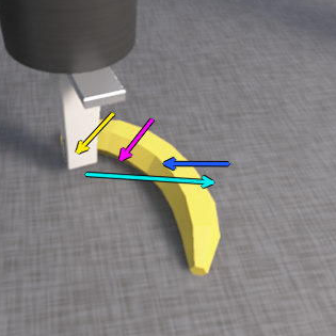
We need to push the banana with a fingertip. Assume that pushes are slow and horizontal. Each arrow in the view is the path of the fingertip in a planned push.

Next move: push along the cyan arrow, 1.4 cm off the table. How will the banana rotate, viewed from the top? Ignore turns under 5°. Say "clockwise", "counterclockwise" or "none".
counterclockwise
